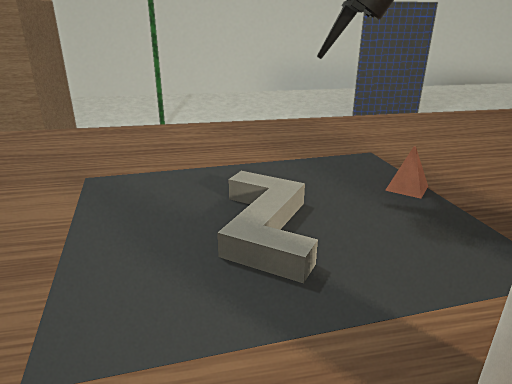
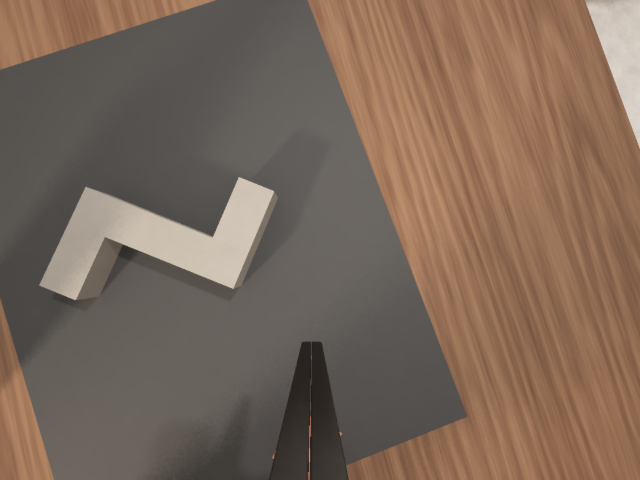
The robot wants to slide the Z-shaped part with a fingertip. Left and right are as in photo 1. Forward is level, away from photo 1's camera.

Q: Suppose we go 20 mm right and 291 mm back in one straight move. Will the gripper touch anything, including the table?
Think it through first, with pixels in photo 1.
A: Path of the gripper's tip: (318, 57) to (458, 133)
Height above the table: 152 mm to 152 mm
Nothing is in the way.
Answer: No.
